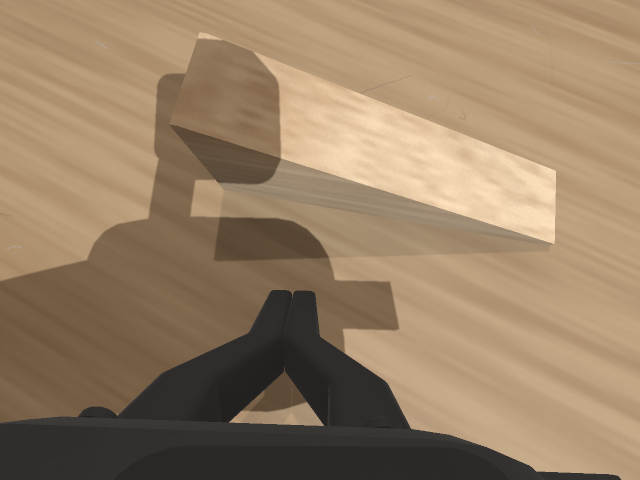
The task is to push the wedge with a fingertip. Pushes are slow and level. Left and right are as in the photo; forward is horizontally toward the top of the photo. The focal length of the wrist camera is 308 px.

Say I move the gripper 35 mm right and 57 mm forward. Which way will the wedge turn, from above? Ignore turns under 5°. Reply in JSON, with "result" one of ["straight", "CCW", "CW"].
{"result": "CCW"}

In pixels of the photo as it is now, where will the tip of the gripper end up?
(396, 141)
